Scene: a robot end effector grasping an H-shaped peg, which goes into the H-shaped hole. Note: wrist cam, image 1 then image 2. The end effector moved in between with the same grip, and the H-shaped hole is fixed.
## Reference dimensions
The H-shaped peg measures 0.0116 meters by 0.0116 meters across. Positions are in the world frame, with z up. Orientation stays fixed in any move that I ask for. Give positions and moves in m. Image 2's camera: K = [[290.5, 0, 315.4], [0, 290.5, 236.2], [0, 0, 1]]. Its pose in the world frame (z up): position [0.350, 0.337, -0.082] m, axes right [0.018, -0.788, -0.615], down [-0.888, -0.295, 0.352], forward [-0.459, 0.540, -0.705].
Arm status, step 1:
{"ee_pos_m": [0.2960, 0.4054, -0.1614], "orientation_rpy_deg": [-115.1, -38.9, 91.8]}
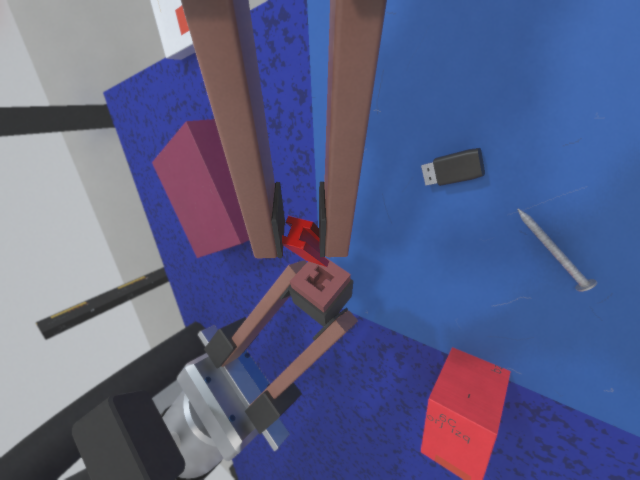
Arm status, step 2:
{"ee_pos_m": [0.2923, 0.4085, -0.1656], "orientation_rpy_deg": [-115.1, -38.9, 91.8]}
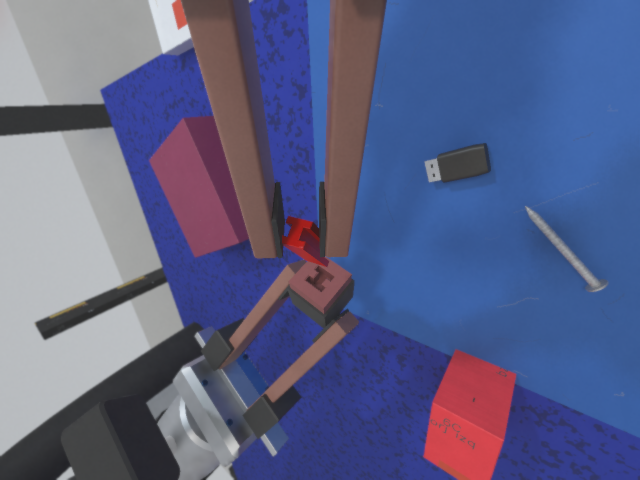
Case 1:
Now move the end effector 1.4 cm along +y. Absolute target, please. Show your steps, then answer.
Now at [0.2923, 0.4085, -0.1656]
Move by [0.0000, 0.0140, 0.0000]
x: 0.2923 + 0.0000 = 0.2923
y: 0.4085 + 0.0140 = 0.4225
z: -0.1656 + 0.0000 = -0.1656
Final answer: [0.2923, 0.4225, -0.1656]
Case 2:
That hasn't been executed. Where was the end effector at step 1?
[0.2960, 0.4054, -0.1614]
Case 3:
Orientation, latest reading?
[-115.1, -38.9, 91.8]
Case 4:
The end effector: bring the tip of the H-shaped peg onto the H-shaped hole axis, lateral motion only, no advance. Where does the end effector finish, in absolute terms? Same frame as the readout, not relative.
[0.2920, 0.4098, -0.1644]
